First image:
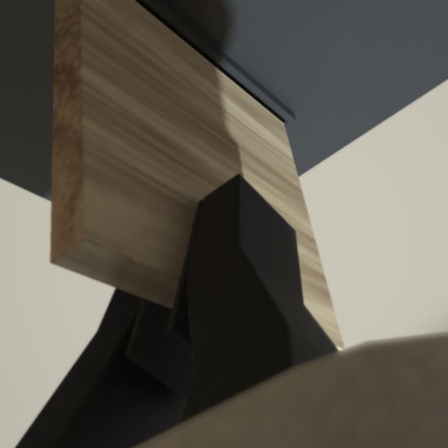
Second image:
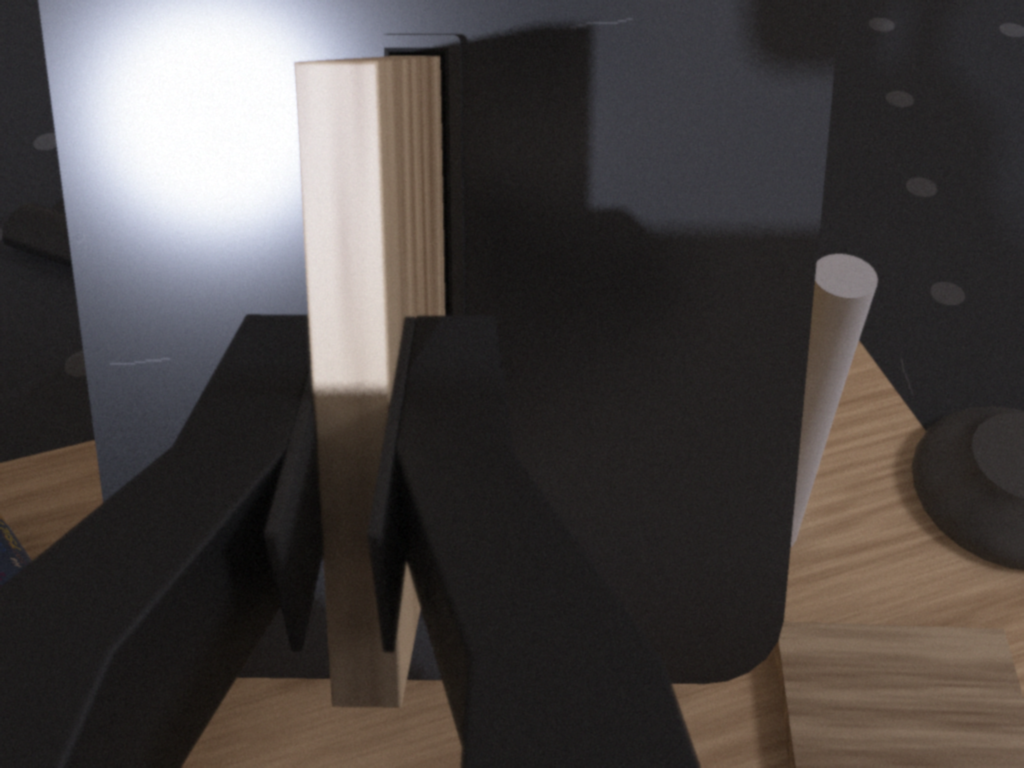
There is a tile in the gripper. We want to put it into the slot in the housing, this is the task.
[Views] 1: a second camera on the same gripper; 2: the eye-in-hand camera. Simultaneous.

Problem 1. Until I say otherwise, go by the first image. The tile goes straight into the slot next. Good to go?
Yes. It's lined up and straight, so push it straight in.
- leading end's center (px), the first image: (187, 62)
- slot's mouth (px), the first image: (187, 62)
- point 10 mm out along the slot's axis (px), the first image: (192, 94)
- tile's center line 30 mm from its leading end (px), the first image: (204, 170)
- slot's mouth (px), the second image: (421, 272)
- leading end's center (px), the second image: (420, 273)
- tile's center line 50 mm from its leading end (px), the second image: (369, 381)
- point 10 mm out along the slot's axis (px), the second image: (413, 287)
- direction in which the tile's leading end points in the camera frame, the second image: [0.02, -0.30, 0.95]
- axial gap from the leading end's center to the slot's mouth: 0.2 mm
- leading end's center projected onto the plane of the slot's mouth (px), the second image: (421, 273)
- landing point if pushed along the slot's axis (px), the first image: (187, 61)
